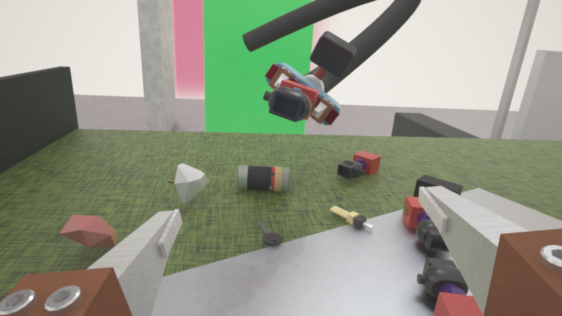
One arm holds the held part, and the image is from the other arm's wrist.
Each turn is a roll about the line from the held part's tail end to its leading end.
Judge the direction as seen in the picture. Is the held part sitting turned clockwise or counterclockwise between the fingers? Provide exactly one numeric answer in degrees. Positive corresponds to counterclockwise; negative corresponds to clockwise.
18
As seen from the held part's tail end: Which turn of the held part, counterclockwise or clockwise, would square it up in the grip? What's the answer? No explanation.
counterclockwise
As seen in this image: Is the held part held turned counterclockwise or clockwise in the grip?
counterclockwise
